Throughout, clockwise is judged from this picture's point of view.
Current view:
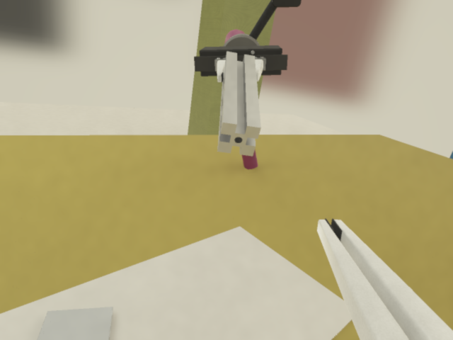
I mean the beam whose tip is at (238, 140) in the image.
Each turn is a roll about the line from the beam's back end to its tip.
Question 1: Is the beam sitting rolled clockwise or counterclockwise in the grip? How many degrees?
Clockwise, 11 deg
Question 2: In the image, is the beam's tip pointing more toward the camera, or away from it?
Toward
